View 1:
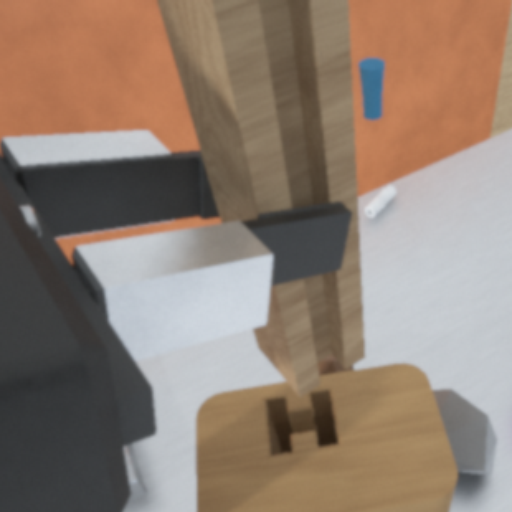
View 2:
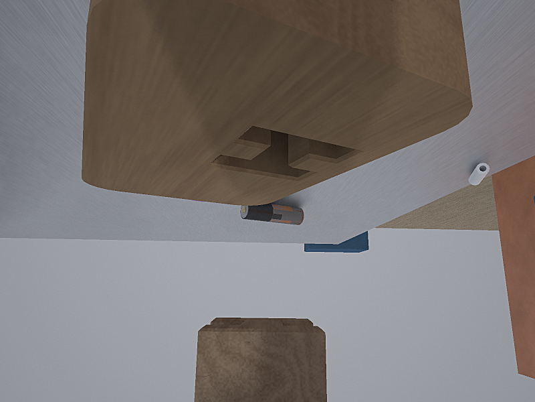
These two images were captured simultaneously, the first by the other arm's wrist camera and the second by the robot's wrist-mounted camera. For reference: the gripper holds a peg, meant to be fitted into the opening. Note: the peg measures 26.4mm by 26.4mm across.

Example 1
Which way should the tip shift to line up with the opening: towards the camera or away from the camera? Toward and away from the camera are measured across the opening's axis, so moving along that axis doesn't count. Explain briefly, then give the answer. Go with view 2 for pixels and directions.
View 2: tip at (262, 322), opening at (280, 159)
View 1: tip at (311, 353), opening at (301, 420)
Let g be the gap along the axis, d the offset away from view 2's camera, and s the offset to the right in view 2
s ≈ -4.0 mm
In view 2 it looks 39.4 mm out along the axis: 0.94 g + 0.34 d + 0.01 s = 39.4
In view 1 it looks 8.5 mm across the axis (right is positive): 0.92 d - 0.4 s = 8.5
Solving: g = 39.2 mm, d = 7.5 mm
So: Towards
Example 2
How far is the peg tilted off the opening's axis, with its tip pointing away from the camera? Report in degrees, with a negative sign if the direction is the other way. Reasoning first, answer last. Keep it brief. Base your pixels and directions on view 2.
If it were straight, the peg would be seen about 96° from end-on
It's seen about 96° from end-on
Its back end leans 96 - 96 = 0°
So: 0
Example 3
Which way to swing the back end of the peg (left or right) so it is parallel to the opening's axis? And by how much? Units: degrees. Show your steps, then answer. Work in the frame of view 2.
Tip at (262, 322)
10 mm back along its center line: (261, 367)
If it were straight, that would be at (261, 367)
The difference has a component of 0.0 px right
At about 4.22 px/mm, that's 0.0 / 4.22 = 0.0 mm
Its back end leans asin(0.0 / 10) = 0° that way
So: 0°
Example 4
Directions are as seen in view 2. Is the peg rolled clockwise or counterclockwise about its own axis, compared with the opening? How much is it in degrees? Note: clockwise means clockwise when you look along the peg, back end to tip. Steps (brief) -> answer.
Across its tip, its midline runs from (210, 322) to (313, 323)
Matched to the opening, that would run from (212, 324) to (305, 320)
So it's rolled about 26° counterclockwise
So: Counterclockwise, 26°
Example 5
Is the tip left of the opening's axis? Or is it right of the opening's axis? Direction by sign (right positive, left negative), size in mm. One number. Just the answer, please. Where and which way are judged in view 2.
-4.0
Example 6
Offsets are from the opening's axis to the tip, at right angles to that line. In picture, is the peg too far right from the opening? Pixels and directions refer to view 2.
No
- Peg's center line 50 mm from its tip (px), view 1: (290, 233)
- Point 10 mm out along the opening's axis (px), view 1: (297, 406)
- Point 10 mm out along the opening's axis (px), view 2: (279, 198)
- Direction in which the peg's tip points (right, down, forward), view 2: [0.01, -0.97, 0.23]
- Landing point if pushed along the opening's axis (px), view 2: (264, 168)
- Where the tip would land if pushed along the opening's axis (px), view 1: (322, 416)
